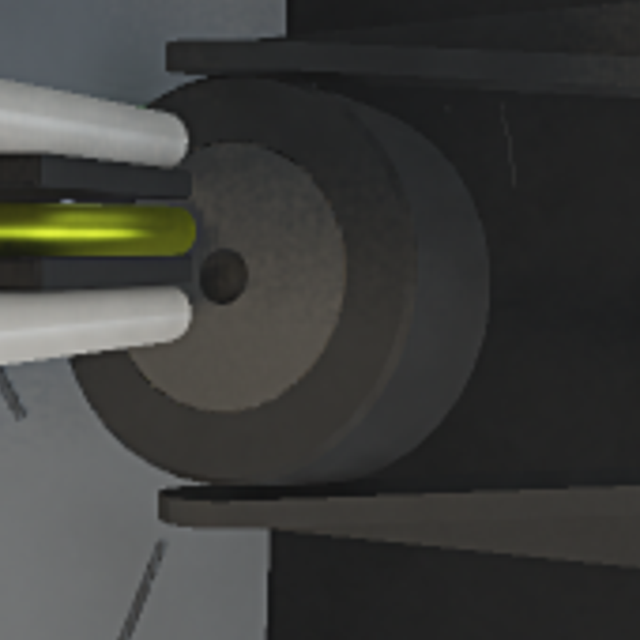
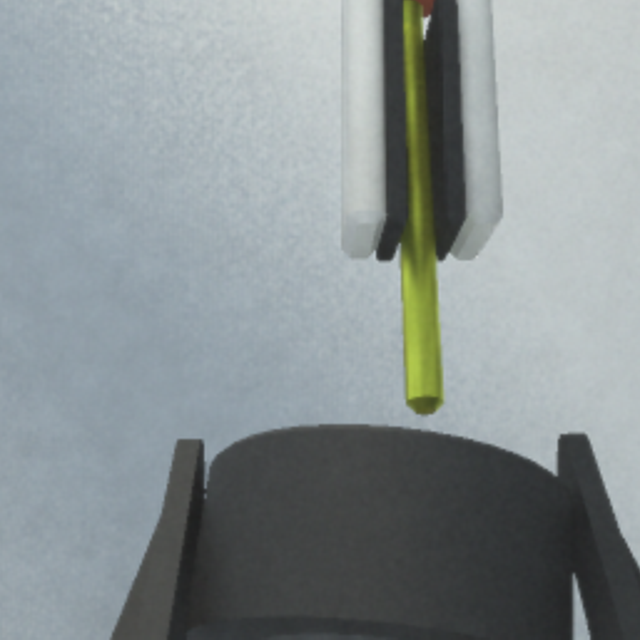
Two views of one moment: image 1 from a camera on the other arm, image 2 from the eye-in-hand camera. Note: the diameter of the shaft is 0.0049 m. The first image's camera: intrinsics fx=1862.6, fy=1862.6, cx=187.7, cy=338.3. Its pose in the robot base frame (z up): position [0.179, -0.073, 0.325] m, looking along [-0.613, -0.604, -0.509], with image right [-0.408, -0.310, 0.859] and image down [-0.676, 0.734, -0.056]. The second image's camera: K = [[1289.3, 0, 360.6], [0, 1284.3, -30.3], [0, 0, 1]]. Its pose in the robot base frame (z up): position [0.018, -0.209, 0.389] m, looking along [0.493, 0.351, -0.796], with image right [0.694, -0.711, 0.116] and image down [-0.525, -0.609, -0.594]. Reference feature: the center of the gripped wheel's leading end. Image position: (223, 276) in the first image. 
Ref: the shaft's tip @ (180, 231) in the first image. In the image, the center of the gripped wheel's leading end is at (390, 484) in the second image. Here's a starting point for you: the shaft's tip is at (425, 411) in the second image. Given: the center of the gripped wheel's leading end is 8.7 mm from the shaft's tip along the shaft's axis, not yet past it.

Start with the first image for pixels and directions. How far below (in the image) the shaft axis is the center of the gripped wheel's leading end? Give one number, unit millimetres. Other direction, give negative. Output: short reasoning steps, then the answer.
Leading end at (223, 276), shaft at (180, 231)
Gap along the axis ≈ 8.7 mm
Pushed straight on, it lands at (179, 277)
Its miss has a component of 46.9 px down in the image
Scale that way ≈ 10.1 px/mm
Offset = 46.9 / 10.1 = 4.6 mm
Answer: 4.6
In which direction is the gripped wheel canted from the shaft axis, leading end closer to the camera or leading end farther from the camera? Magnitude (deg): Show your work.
Leading end at (223, 276)
10 mm back along its center line: (270, 285)
If it were straight, that would be at (269, 274)
The difference has a component of 0.6 px closer to the camera
At about 8.15 px/mm, that's 0.6 / 8.15 = 0.1 mm
Its rear end leans asin(0.1 / 10) = 1° that way, so its leading end points farther from the camera
Answer: farther, 1°
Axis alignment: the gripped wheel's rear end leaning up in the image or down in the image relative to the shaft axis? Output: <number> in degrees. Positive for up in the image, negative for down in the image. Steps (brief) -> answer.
Leading end at (223, 276)
10 mm back along its center line: (270, 285)
If it were straight, that would be at (269, 274)
The difference has a component of 10.2 px down in the image
At about 9.28 px/mm, that's 10.2 / 9.28 = 1.1 mm
Its rear end leans asin(1.1 / 10) = 6° that way, so its leading end points up in the image
Answer: -6
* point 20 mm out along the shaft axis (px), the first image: (276, 231)
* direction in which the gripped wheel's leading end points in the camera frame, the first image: [-0.52, -0.06, -0.85]
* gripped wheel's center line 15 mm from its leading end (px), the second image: (379, 622)
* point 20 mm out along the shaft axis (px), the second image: (433, 587)
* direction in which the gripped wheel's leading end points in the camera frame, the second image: [0.09, -0.78, 0.61]
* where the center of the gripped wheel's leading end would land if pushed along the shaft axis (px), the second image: (387, 412)
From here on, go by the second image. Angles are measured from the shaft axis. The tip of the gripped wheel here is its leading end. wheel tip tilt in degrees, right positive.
6
